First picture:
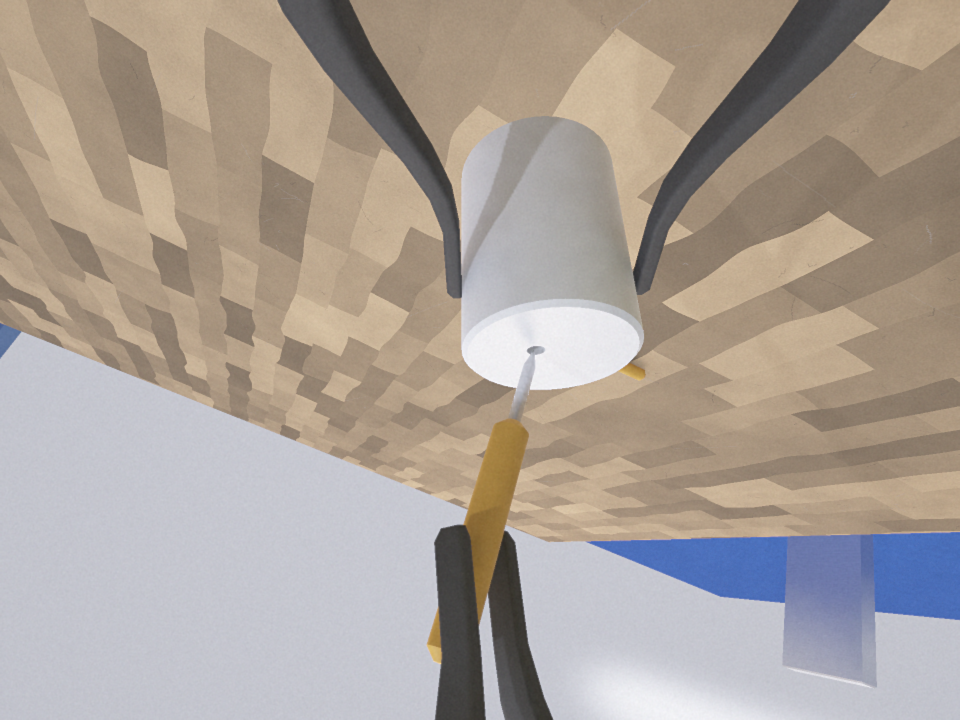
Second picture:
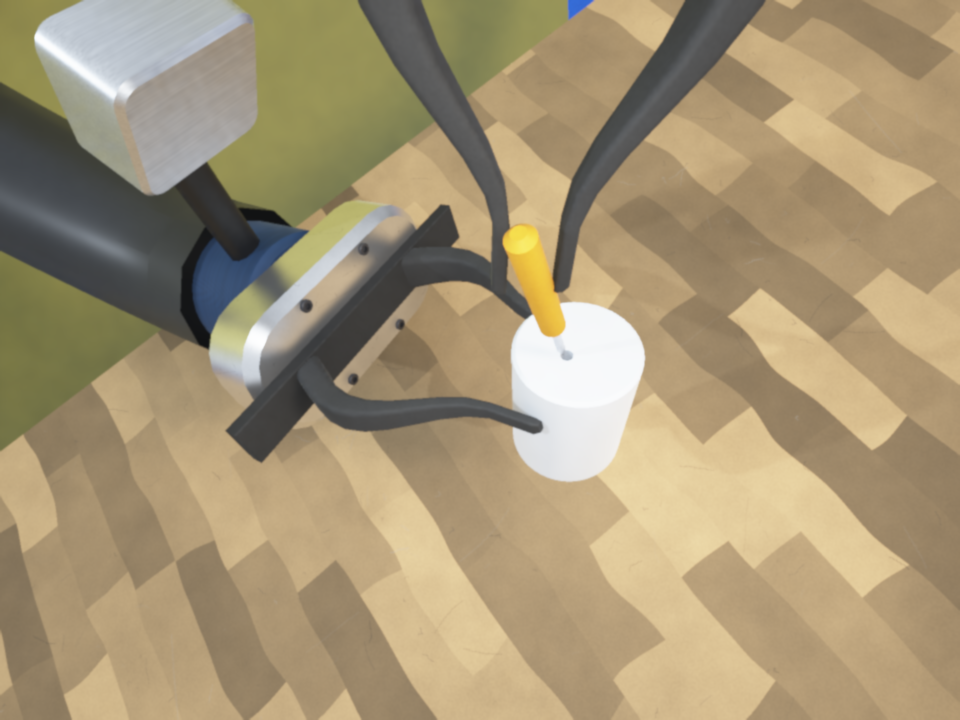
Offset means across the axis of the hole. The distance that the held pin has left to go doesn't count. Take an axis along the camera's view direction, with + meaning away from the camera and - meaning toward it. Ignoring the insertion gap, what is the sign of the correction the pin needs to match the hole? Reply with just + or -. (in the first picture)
+
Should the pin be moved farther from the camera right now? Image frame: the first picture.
Yes
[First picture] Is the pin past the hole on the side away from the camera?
No
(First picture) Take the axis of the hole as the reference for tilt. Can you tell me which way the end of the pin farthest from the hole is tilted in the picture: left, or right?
Left
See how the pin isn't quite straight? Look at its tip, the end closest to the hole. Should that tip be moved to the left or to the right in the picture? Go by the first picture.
Left
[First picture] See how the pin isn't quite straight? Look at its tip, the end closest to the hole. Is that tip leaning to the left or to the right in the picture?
Right
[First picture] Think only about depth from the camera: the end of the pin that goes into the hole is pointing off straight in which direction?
Away from the camera
